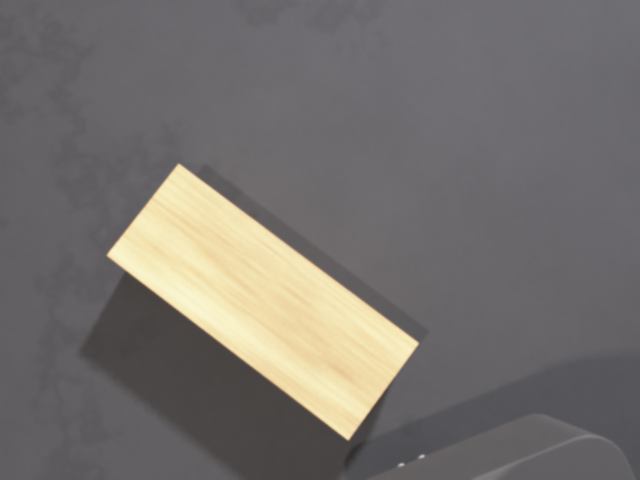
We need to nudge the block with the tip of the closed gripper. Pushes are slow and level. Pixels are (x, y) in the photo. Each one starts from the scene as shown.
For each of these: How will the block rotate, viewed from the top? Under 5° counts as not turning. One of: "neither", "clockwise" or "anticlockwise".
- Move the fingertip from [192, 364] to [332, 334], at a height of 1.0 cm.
anticlockwise
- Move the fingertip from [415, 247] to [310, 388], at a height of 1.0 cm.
clockwise
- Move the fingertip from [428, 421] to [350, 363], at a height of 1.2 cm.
neither
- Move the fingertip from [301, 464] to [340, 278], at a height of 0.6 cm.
anticlockwise
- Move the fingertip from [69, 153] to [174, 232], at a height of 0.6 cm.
neither
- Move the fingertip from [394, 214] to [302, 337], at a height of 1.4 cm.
clockwise
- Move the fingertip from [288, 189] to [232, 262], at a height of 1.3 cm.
anticlockwise
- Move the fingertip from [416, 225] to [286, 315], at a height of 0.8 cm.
clockwise
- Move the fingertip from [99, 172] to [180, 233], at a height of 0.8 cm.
neither
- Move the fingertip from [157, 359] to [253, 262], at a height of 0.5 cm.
clockwise
